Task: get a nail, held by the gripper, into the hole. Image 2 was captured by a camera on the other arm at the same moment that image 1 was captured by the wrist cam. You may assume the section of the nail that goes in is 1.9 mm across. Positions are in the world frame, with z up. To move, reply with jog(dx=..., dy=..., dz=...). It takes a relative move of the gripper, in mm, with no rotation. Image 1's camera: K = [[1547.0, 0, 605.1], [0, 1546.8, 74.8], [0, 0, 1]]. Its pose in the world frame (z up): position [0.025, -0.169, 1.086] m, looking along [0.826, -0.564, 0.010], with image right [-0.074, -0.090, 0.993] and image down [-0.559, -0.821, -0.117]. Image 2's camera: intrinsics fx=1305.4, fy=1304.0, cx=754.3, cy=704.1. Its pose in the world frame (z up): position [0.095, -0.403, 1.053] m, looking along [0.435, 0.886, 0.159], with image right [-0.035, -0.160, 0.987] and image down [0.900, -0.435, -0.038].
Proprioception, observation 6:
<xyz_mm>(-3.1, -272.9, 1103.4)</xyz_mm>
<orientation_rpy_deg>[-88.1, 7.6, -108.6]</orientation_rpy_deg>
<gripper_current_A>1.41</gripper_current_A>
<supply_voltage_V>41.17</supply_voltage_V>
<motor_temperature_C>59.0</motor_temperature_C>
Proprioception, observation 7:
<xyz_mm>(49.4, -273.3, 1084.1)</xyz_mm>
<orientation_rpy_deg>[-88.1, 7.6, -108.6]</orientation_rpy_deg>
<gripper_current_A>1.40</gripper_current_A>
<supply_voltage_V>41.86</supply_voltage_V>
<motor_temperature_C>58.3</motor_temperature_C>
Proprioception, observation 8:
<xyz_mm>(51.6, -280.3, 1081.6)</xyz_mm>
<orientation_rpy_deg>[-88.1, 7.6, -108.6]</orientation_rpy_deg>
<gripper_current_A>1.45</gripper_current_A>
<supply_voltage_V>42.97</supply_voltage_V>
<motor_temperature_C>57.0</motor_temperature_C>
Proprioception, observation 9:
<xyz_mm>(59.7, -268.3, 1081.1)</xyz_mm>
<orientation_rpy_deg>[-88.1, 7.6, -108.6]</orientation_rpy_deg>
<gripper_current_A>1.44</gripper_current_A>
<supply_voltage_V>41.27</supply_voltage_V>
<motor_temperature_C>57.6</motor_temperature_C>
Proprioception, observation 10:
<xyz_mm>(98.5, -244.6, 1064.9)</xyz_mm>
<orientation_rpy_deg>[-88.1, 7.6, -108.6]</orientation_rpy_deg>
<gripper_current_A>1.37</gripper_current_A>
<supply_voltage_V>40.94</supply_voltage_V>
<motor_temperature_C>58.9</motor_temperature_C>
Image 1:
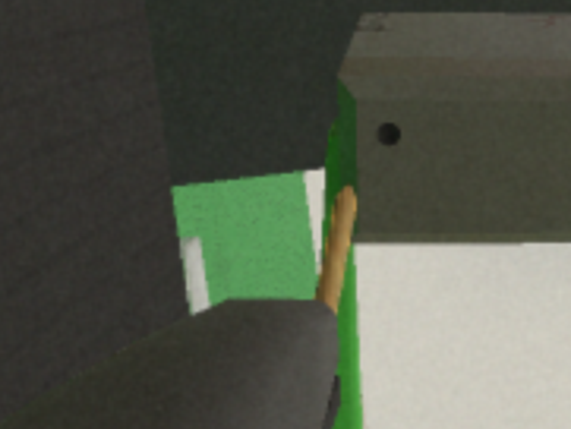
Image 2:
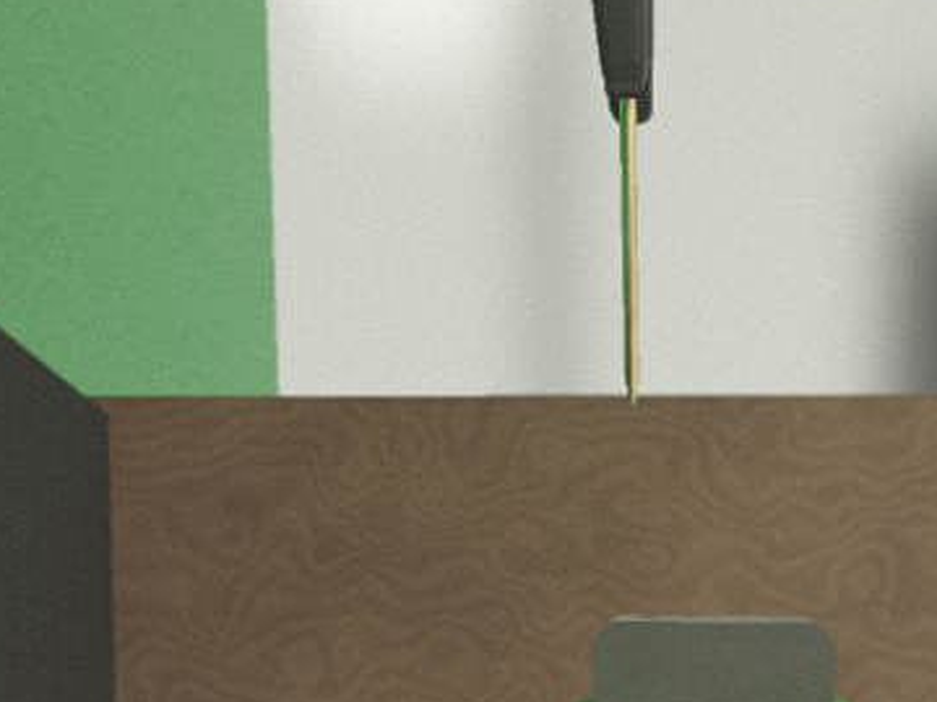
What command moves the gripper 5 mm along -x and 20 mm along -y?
jog(dx=-5.0, dy=-20.0, dz=0.0)
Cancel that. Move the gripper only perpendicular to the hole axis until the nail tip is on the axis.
jog(dx=-1.0, dy=-3.0, dz=1.3)
